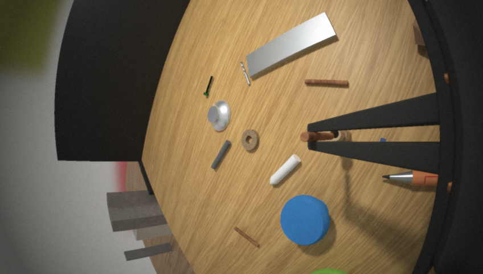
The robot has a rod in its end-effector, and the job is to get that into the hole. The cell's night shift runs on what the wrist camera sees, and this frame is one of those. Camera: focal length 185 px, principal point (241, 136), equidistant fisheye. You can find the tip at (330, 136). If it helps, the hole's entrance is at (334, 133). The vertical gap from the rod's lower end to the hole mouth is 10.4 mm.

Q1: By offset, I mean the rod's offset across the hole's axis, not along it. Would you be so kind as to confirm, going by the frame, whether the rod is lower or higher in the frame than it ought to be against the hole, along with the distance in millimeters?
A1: Lower, 2.9 mm

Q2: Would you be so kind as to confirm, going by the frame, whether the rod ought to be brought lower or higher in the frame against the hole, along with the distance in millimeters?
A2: Higher, 2.9 mm

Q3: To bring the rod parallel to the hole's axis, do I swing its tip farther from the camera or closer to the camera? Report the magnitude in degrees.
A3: 1° closer

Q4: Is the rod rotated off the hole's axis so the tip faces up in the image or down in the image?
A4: Up

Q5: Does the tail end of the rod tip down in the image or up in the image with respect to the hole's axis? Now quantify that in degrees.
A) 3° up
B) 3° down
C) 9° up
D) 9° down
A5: B

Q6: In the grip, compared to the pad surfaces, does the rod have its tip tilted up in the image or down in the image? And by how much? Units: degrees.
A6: 0°

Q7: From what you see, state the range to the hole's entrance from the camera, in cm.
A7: 18.8 cm

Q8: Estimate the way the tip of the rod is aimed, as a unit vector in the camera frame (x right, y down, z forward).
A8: [0.70, -0.01, 0.71]

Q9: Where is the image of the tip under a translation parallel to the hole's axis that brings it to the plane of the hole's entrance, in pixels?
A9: (333, 136)

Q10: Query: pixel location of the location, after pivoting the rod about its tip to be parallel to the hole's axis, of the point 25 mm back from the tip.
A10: (322, 134)
